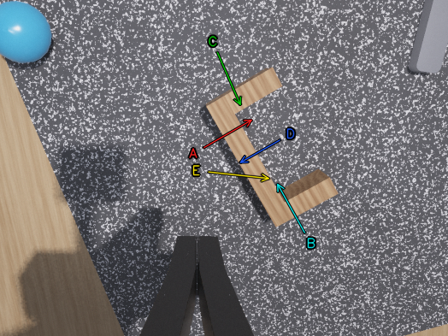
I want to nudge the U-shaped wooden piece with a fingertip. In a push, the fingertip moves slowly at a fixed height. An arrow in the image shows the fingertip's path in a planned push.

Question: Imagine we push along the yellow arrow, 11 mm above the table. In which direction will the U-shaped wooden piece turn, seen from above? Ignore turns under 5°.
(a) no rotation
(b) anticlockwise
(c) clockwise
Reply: b
